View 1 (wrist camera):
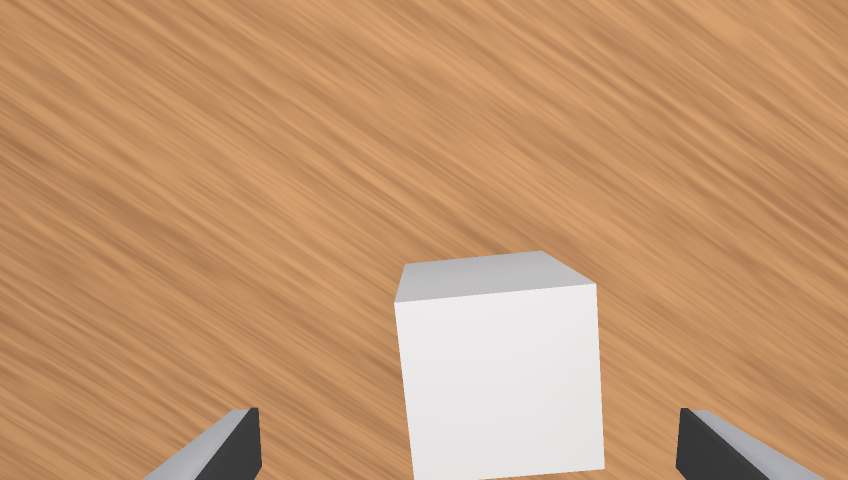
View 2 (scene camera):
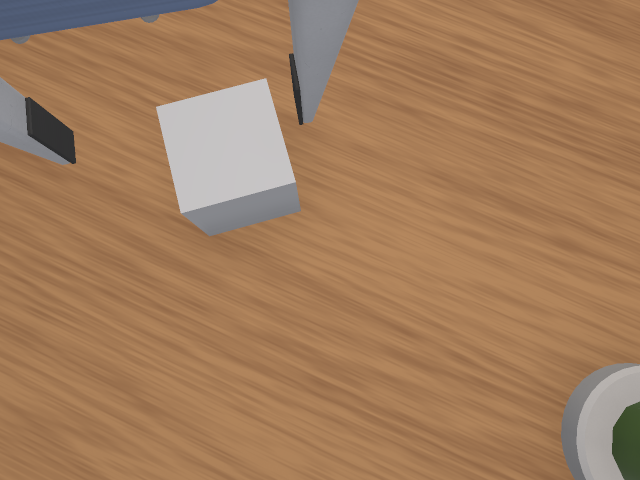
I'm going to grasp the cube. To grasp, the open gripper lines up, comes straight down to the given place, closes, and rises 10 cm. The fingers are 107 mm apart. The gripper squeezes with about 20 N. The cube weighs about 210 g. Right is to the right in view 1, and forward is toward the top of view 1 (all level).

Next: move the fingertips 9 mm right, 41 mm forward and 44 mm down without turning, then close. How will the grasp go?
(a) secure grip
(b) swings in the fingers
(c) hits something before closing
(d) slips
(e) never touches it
d
